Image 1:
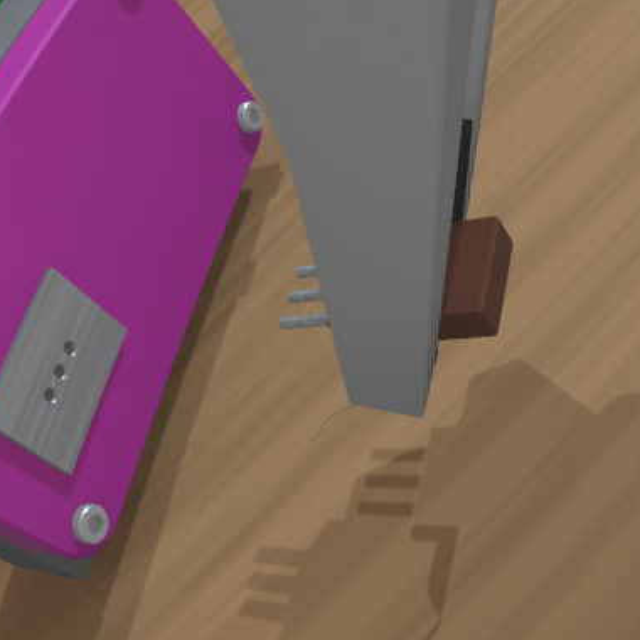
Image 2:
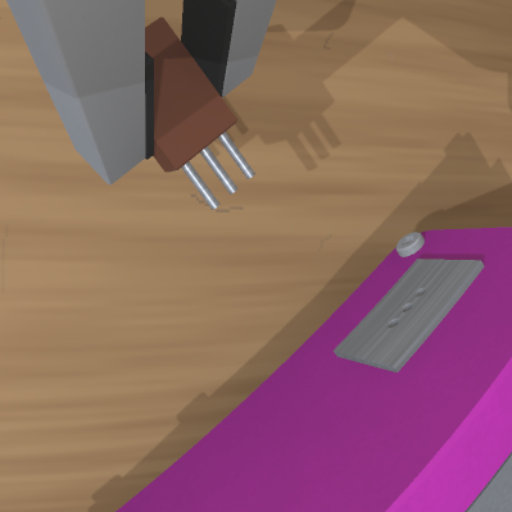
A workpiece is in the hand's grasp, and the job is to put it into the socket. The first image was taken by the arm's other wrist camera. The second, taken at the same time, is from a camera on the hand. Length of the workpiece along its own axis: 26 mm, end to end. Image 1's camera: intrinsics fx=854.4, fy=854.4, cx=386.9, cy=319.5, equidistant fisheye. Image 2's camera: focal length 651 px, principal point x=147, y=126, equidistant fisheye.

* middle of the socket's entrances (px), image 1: x=60, y=371
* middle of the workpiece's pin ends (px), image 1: x=291, y=297
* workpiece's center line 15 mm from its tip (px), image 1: x=406, y=284
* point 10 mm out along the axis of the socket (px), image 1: x=110, y=368
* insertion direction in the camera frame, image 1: [-0.86, 0.08, 0.50]
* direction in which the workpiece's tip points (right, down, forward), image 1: [-0.86, 0.08, 0.50]
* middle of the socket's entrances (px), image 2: x=407, y=307
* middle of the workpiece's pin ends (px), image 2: x=233, y=191
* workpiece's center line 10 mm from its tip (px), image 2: x=192, y=133
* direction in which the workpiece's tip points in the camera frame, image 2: [0.59, 0.81, 0.06]
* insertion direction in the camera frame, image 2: [0.59, 0.81, 0.06]
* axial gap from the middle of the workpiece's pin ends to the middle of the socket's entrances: 31.5 mm
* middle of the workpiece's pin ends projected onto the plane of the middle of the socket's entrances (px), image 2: x=348, y=352
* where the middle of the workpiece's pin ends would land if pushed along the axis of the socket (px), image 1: x=109, y=318

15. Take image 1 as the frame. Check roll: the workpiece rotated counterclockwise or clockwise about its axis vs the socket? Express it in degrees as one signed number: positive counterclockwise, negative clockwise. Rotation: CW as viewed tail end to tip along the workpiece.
0.0

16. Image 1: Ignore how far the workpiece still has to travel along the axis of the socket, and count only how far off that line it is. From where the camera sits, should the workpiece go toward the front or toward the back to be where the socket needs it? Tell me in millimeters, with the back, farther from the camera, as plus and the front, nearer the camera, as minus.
-9.4 mm

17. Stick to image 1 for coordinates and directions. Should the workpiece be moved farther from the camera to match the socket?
No

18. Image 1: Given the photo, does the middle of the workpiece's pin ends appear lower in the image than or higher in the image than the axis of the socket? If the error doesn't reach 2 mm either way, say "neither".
higher

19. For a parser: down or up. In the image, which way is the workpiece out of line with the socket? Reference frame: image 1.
up
